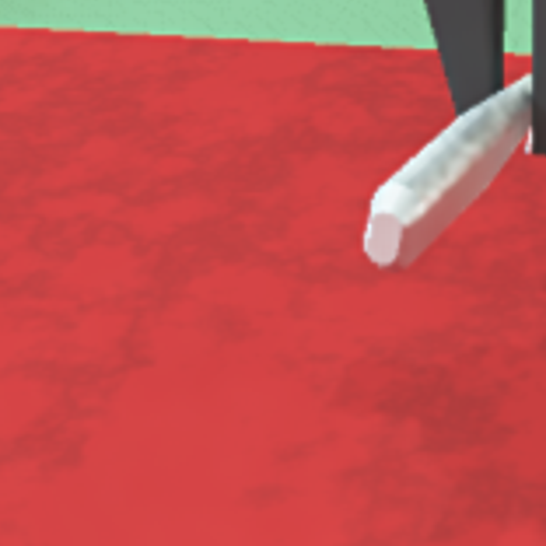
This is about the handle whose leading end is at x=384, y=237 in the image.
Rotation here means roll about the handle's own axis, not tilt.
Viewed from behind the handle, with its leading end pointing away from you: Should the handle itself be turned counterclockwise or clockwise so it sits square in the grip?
Clockwise
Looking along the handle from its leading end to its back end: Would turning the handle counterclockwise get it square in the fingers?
Yes
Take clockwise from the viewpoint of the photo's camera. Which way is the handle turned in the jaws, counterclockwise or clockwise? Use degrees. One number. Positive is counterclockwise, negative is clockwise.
-15
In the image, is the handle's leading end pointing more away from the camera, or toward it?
Toward
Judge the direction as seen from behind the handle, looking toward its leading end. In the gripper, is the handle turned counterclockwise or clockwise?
Counterclockwise
